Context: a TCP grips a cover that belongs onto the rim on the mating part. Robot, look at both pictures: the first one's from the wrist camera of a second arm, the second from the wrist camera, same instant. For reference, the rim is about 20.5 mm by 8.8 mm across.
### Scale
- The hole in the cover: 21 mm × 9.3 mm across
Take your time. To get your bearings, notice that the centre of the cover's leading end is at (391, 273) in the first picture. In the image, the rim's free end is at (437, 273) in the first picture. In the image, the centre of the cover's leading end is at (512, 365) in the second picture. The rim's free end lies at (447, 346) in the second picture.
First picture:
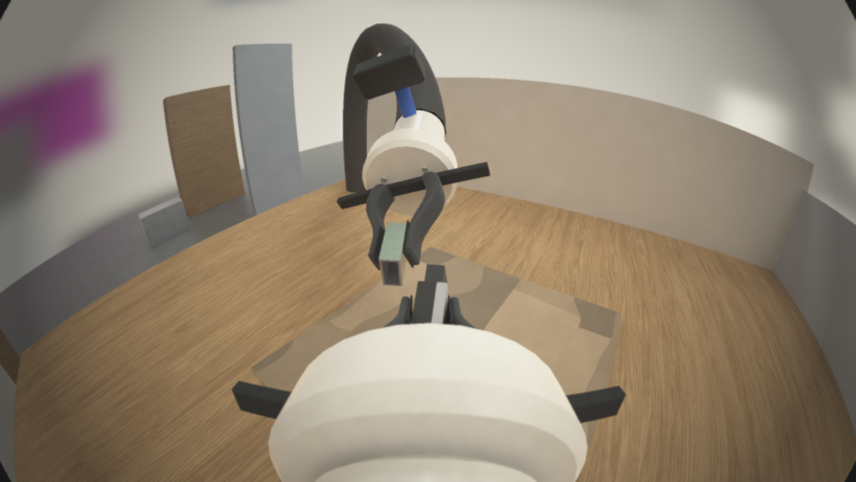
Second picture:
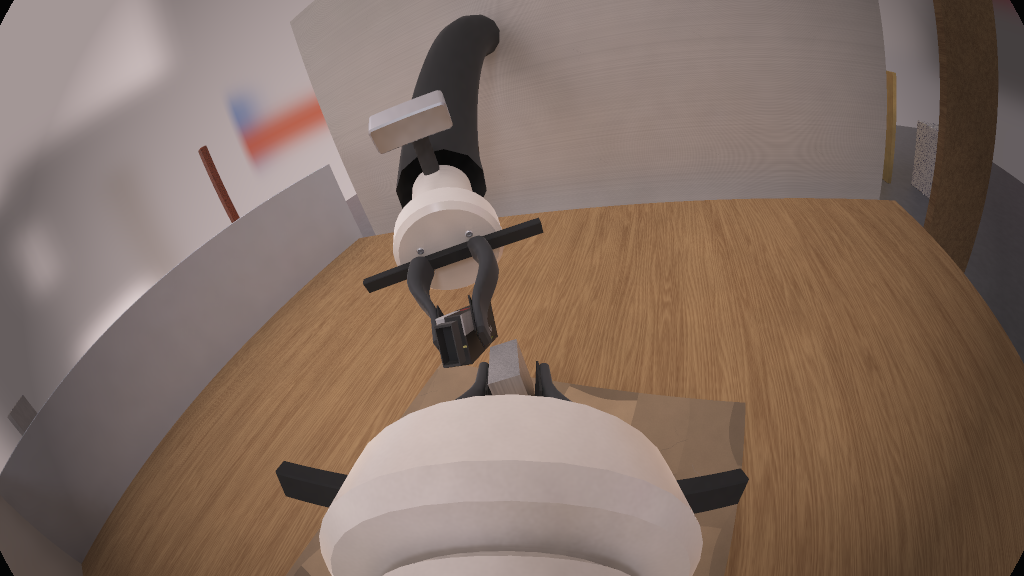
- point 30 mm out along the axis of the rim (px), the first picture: (443, 225)
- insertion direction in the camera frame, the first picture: [-0.13, 0.85, -0.50]
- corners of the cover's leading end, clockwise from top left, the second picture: (490, 346), (516, 338), (532, 382), (508, 390)
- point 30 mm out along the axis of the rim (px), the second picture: (424, 361)
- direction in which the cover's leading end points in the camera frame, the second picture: [-0.03, -0.28, 0.96]
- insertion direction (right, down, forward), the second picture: [0.13, -0.05, 0.99]
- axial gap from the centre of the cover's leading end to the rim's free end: 3.6 mm
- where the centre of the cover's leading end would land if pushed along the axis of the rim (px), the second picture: (513, 363)
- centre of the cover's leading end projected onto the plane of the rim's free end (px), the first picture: (389, 279)

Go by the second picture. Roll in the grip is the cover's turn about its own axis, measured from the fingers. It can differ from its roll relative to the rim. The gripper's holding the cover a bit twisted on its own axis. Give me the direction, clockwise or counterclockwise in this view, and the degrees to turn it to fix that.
Clockwise, 20°

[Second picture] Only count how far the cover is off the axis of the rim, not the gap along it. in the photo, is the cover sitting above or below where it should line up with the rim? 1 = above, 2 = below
2

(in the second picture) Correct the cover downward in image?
No

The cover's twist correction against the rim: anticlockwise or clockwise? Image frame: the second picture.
The twist correction is clockwise.

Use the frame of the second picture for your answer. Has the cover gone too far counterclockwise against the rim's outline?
Yes

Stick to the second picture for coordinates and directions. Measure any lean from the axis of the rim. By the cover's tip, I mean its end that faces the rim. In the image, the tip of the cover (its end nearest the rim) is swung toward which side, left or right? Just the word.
left

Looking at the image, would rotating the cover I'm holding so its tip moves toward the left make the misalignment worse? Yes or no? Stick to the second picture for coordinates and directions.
Yes

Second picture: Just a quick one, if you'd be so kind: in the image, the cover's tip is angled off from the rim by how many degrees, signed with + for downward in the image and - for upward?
-13°

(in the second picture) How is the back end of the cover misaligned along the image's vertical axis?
Tilted down

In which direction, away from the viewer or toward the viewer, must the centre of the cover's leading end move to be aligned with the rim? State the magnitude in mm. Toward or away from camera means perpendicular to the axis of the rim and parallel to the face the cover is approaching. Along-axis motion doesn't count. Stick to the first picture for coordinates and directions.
19.5 mm toward

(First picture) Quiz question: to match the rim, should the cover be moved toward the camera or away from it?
Toward it
